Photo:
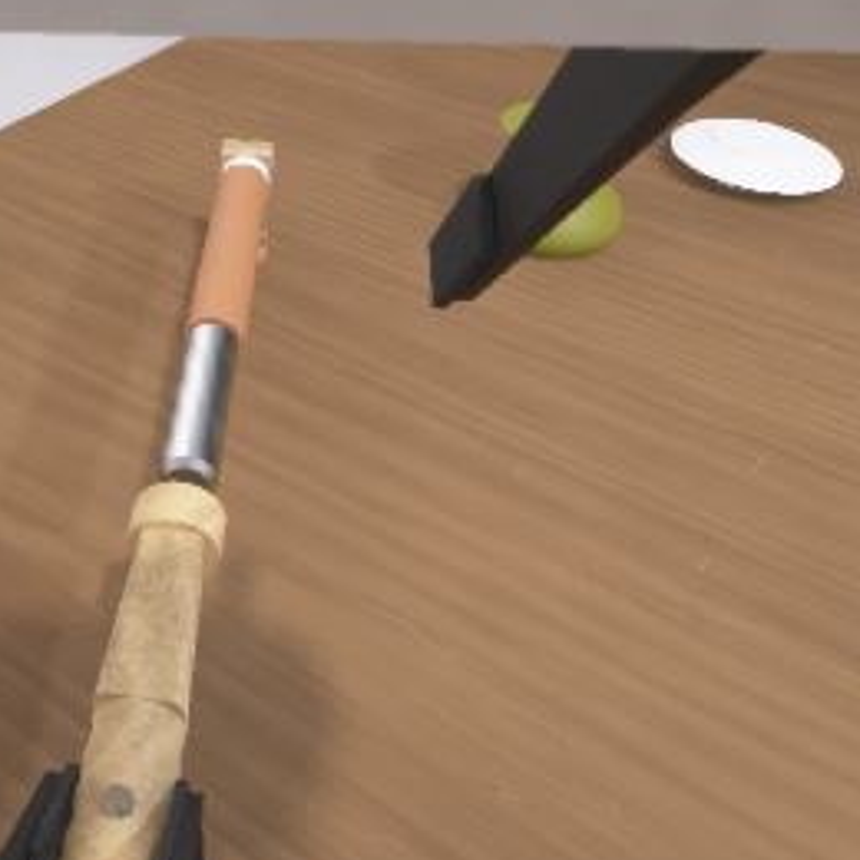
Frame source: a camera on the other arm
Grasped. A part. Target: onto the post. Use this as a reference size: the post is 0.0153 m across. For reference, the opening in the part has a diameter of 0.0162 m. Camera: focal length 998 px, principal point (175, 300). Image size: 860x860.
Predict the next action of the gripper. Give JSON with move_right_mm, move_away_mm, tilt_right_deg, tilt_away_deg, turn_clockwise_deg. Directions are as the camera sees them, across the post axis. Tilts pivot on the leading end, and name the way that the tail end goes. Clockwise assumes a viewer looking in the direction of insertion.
{"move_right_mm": 0.3, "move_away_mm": 0.2, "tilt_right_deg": 0, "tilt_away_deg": 0, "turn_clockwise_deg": 0}
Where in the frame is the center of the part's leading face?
(179, 514)
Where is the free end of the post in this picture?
(186, 484)
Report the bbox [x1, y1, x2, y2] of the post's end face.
[164, 467, 209, 500]
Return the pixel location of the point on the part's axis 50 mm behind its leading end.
(143, 703)
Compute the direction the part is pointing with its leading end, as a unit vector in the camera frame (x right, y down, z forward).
[0.15, -0.58, 0.80]
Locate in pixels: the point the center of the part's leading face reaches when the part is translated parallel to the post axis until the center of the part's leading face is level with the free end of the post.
(185, 483)
